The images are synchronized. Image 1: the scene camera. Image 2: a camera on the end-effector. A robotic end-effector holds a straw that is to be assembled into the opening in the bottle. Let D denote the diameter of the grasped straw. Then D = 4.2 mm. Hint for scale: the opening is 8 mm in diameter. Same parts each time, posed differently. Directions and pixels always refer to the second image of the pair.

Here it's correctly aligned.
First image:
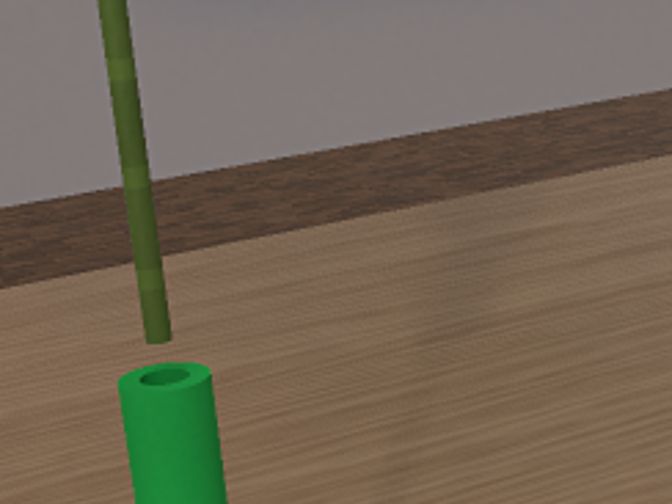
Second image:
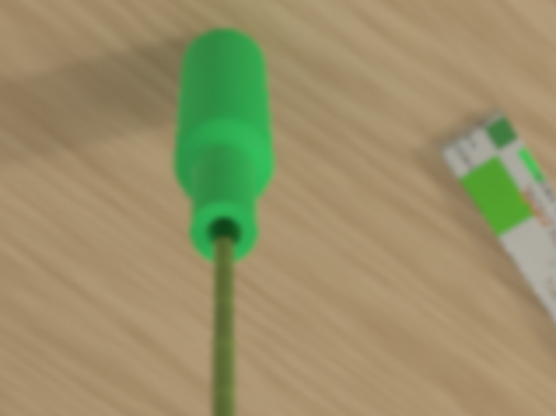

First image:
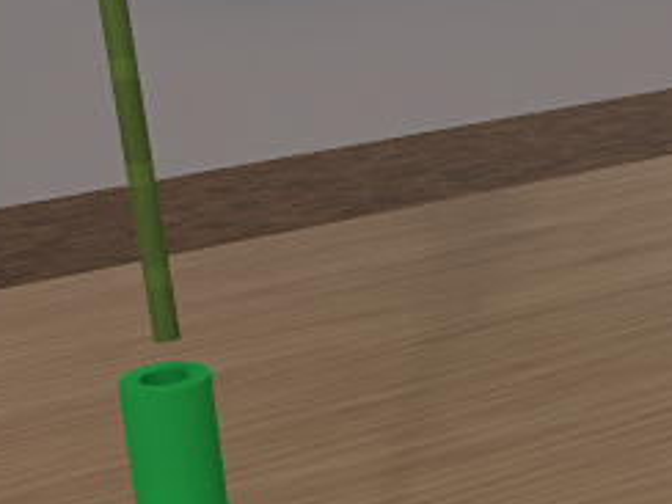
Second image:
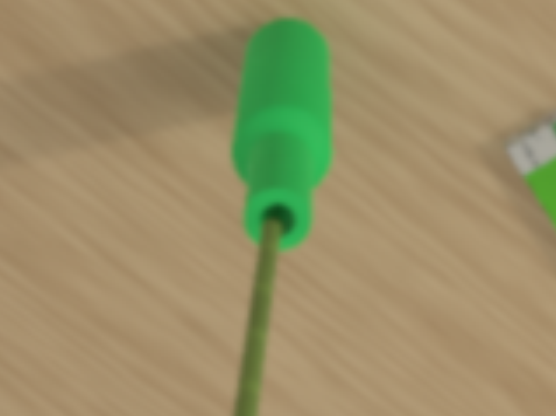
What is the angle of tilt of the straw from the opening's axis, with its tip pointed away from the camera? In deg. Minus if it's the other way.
-3
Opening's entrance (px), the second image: x=277, y=220

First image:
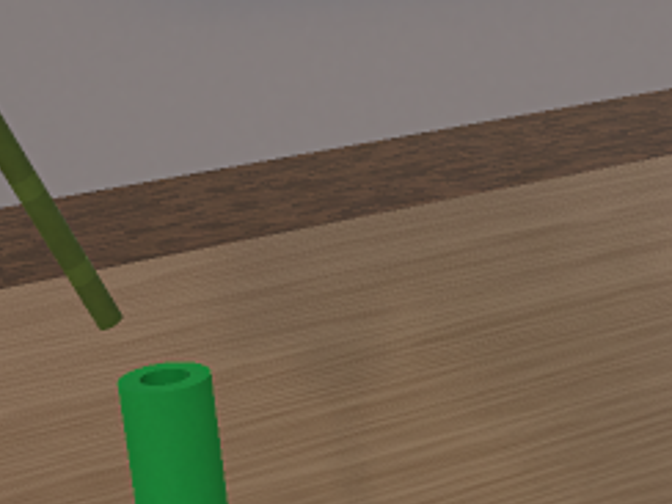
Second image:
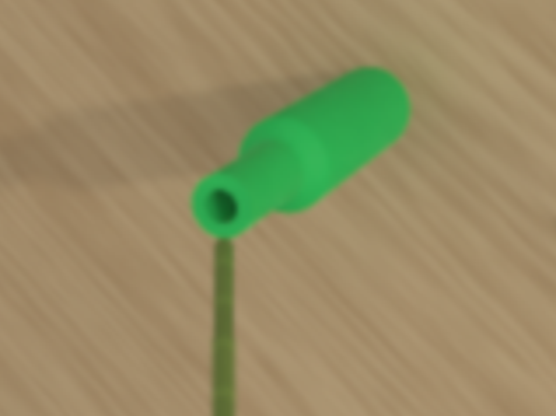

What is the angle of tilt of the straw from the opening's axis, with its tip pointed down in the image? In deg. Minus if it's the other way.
-8
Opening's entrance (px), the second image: x=221, y=206
